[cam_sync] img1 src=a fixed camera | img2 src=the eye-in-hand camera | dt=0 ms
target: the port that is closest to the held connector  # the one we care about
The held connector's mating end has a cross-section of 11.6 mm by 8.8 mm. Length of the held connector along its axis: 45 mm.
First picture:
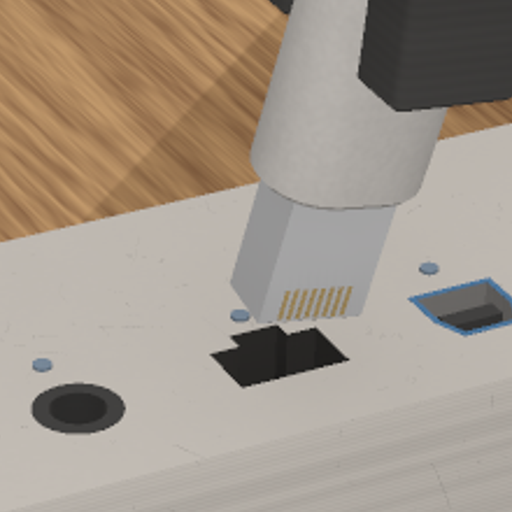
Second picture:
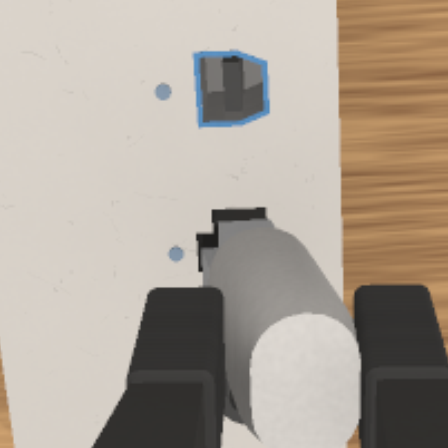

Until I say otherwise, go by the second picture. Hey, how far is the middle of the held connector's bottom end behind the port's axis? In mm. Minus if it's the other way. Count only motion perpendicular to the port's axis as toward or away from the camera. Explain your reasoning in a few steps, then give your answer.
The second picture: tip at (245,264), port at (241,251)
The first picture: tip at (294,301), port at (279,357)
Let g be the gap along the axis, d the offset away from the second picture's camera, and s the offset to the right in the second picture
s ≈ 0.6 mm
In the second picture it looks 1.7 mm out along the axis: 0.42 g + 0.91 d = 1.7
In the first picture it looks 5.5 mm out along the axis: 0.85 g - 0.21 d - 0.48 s = 5.5
Solving: g = 6.5 mm, d = -1.1 mm
Final answer: -1.1
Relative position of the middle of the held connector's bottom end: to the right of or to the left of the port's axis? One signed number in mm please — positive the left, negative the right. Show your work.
Tip at (245,264), port at (241,251)
Gap along the axis ≈ 6.5 mm
Pushed straight in, it lands at (246,243)
Its miss has a component of 4.6 px to the right
Scale that way ≈ 7.63 px/mm
Offset = 4.6 / 7.63 = 0.6 mm
Final answer: -0.6
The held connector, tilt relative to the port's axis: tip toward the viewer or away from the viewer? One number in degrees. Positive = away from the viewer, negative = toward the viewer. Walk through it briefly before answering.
Tip at (245,264)
30 mm back along its center line: (281,337)
If it were straight, that would be at (239,383)
The difference has a component of 43.6 px toward the viewer
At about 8.18 px/mm, that's 43.6 / 8.18 = 5.3 mm
Its back end leans asin(5.3 / 30) = 10° that way, so its tip points away from the viewer
Final answer: 10
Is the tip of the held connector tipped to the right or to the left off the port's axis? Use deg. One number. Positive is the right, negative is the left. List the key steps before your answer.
Tip at (245,264)
30 mm back along its center line: (281,337)
If it were straight, that would be at (239,383)
The difference has a component of 39.1 px to the right
At about 9.35 px/mm, that's 39.1 / 9.35 = 4.2 mm
Its back end leans asin(4.2 / 30) = 8° that way, so its tip points to the left
Final answer: -8
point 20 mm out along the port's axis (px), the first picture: (286,178)
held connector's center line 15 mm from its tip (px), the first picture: (334,174)
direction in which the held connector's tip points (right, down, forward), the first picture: [-0.21, 0.74, 0.64]
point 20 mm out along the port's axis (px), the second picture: (237,321)
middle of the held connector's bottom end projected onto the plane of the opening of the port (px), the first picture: (292,358)
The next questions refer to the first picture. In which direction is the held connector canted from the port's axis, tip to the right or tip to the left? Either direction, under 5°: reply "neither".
left
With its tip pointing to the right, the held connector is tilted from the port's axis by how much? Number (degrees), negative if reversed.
-13
